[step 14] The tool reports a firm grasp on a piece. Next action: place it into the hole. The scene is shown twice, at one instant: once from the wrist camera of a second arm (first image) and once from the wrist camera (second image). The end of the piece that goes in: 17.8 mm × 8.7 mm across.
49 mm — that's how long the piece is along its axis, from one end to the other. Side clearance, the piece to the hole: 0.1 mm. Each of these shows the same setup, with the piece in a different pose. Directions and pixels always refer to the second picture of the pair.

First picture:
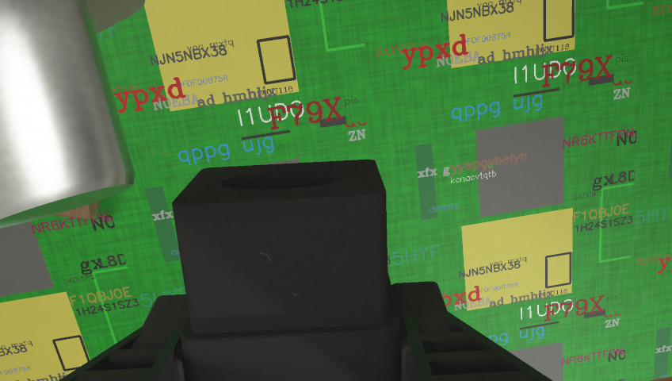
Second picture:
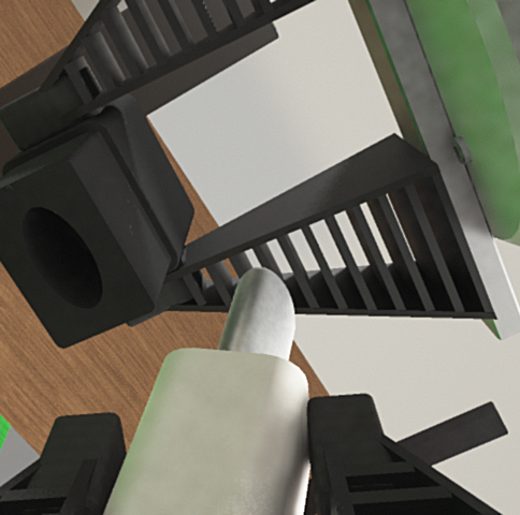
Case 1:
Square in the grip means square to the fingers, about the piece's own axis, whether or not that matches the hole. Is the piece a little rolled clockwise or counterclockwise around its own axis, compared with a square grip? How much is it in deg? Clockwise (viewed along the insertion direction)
3° counterclockwise
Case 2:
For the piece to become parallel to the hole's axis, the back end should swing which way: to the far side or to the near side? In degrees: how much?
21° to the near side
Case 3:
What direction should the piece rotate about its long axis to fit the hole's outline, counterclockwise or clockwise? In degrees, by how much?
21° counterclockwise
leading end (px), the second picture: (266, 309)

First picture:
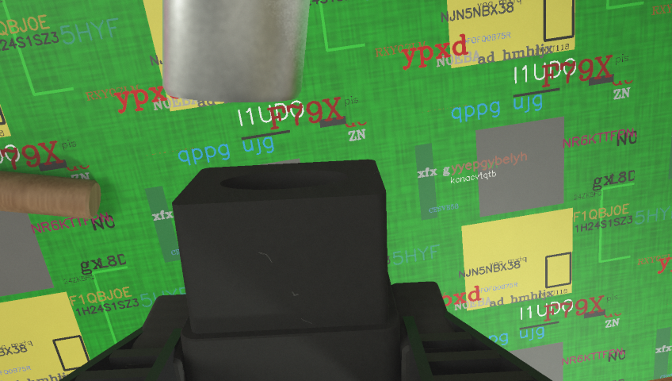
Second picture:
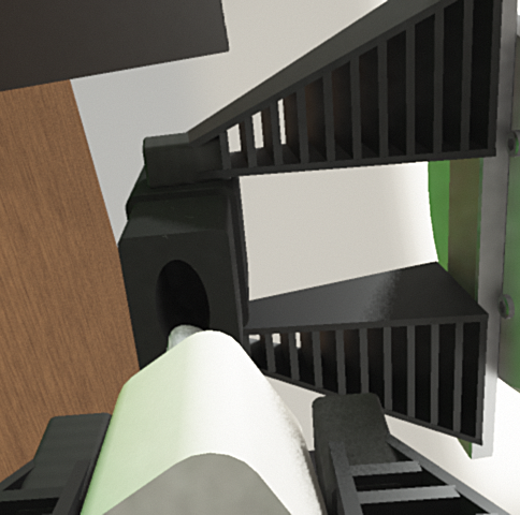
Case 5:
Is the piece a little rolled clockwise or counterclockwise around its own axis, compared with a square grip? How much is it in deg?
31° counterclockwise
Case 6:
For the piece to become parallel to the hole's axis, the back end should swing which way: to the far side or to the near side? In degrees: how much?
10° to the far side
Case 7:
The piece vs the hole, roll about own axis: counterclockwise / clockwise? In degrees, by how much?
30° counterclockwise
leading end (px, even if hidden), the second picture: (210, 370)

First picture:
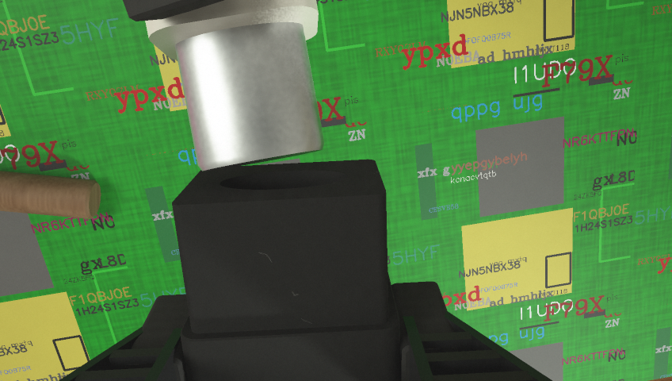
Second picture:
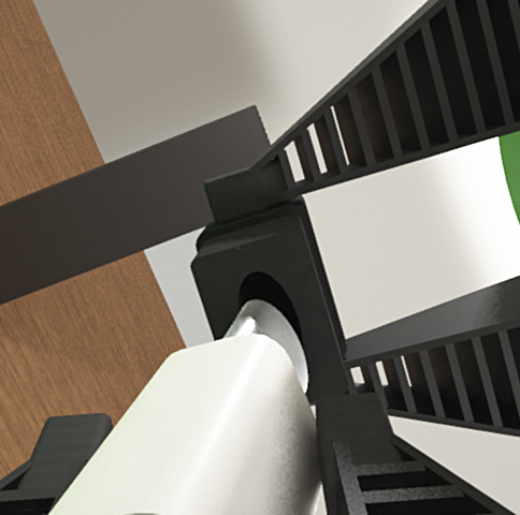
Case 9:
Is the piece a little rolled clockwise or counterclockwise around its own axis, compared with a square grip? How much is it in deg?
18° counterclockwise
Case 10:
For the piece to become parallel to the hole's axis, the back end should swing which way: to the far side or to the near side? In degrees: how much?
12° to the near side
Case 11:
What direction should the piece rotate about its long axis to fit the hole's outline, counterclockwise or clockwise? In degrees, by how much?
4° clockwise
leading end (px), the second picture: (275, 349)

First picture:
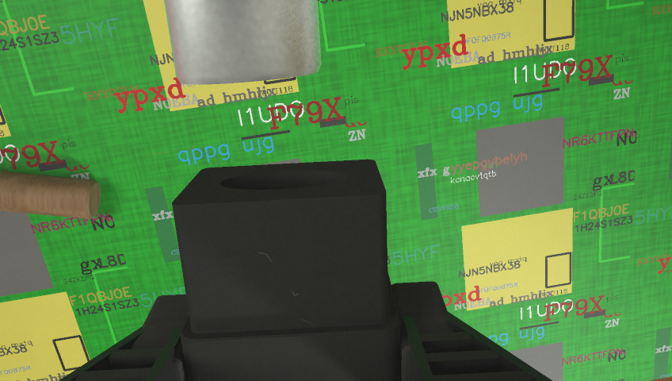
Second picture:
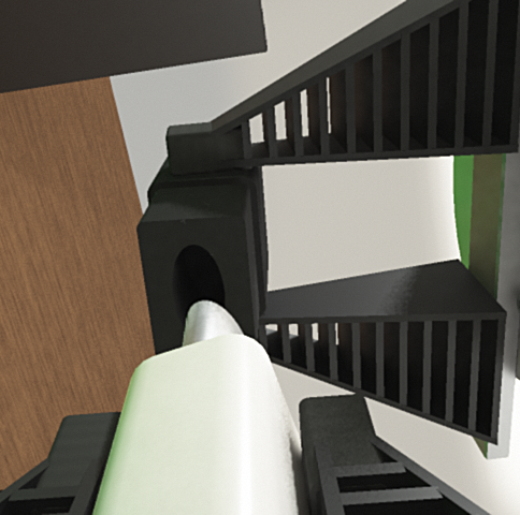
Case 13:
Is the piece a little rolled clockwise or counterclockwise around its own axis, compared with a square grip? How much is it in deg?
15° counterclockwise
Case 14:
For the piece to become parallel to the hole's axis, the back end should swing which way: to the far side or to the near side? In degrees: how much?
1° to the far side
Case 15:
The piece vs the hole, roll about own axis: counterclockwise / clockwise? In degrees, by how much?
15° counterclockwise
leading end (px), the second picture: (220, 348)

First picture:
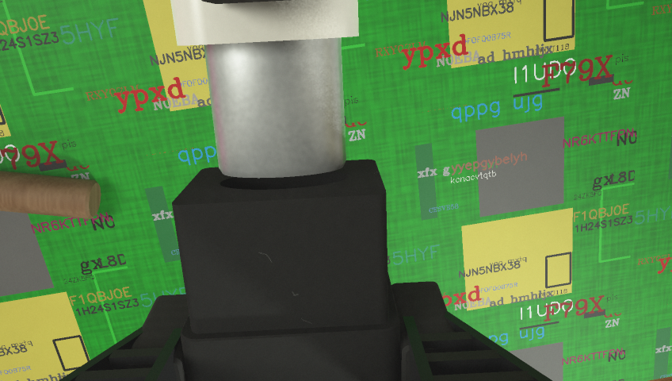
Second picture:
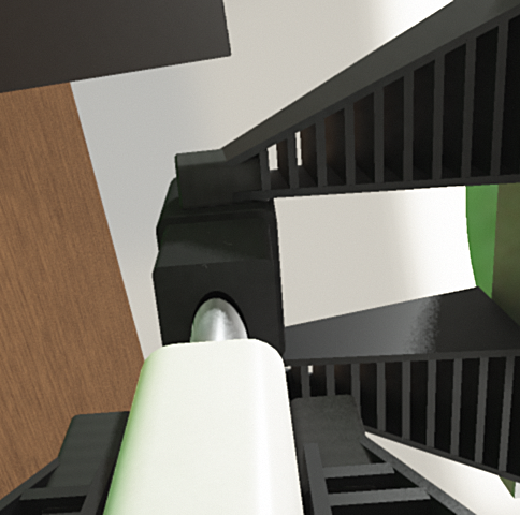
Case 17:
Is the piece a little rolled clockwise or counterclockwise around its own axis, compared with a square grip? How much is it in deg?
0°
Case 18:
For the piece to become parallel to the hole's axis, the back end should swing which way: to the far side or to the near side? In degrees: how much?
0°
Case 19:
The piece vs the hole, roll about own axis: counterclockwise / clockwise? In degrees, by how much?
0°
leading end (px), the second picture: (220, 348)

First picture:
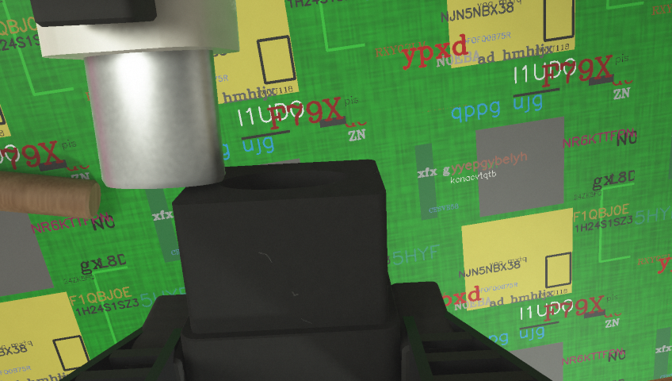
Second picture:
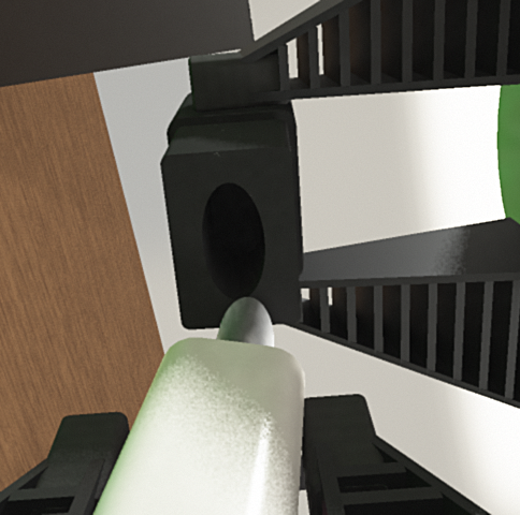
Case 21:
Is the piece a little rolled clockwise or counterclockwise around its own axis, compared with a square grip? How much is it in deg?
9° clockwise
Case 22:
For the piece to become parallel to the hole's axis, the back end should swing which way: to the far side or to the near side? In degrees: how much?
1° to the near side
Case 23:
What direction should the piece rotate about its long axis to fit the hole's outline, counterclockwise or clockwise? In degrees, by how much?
9° counterclockwise
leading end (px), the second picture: (245, 346)
